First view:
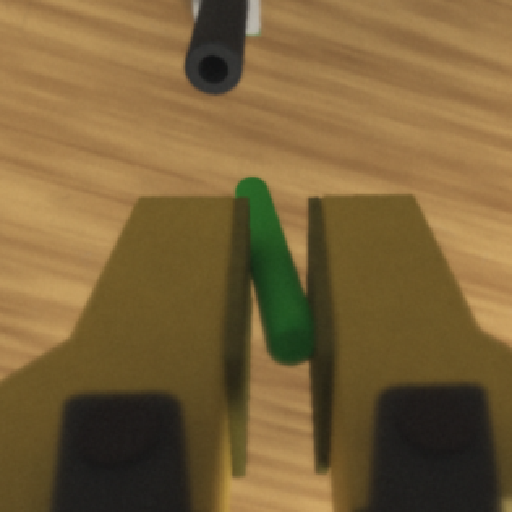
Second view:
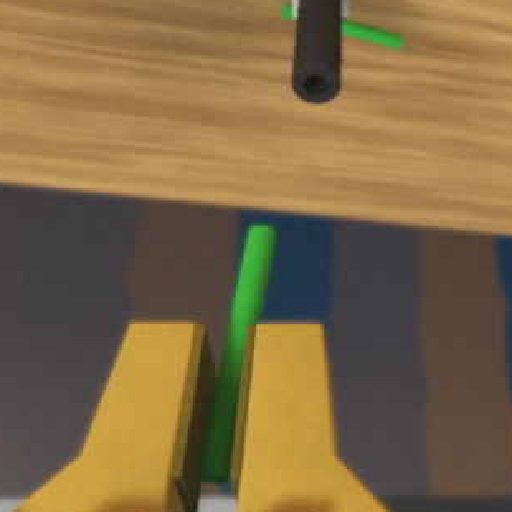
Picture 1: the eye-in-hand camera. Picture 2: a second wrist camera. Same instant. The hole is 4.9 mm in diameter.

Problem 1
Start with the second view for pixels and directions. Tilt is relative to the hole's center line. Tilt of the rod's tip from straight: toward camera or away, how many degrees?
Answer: Toward, 14.2°
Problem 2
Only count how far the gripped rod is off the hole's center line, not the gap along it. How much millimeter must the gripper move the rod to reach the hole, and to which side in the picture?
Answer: 7.0 mm to the right
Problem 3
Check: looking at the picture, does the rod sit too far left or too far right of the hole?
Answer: Too far left
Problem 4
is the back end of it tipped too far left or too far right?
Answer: left
